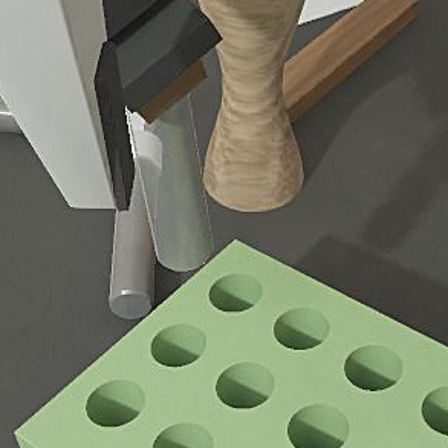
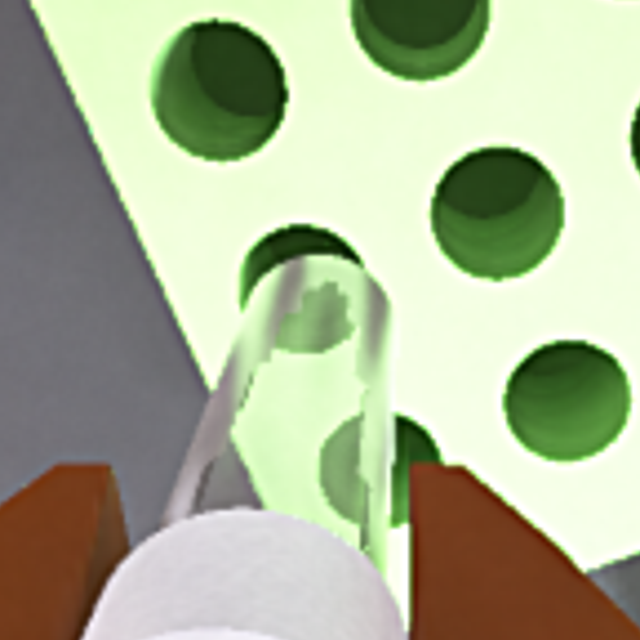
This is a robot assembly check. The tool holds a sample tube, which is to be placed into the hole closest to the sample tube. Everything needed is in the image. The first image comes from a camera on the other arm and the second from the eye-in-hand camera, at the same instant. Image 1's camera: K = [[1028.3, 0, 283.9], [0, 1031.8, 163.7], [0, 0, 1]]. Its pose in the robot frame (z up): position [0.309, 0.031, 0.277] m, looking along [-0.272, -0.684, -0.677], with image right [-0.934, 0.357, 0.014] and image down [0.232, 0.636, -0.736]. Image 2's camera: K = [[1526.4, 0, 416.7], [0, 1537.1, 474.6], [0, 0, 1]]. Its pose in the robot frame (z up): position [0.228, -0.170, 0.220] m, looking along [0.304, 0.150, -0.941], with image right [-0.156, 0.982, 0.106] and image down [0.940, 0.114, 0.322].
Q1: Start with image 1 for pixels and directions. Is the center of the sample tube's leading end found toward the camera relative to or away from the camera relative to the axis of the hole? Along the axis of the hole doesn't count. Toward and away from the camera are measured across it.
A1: Toward

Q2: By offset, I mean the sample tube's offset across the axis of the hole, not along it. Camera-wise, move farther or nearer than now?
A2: Farther
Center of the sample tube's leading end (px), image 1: (185, 252)
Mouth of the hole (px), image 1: (178, 345)
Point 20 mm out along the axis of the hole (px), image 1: (168, 298)
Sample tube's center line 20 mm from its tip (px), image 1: (175, 197)
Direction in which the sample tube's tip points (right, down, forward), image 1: [0.07, 0.78, 0.62]
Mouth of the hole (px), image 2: (303, 290)
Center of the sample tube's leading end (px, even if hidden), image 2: (321, 328)
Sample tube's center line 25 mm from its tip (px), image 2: (304, 408)
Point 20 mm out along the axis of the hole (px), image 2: (291, 334)
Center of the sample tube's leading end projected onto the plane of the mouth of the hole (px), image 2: (338, 244)
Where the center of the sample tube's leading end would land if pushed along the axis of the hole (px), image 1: (202, 346)

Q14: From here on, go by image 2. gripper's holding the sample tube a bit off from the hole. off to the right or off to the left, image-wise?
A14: to the right

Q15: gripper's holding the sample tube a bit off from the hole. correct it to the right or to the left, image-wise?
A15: to the left

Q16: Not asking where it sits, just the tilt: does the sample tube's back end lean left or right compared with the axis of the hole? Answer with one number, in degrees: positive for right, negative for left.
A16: 0
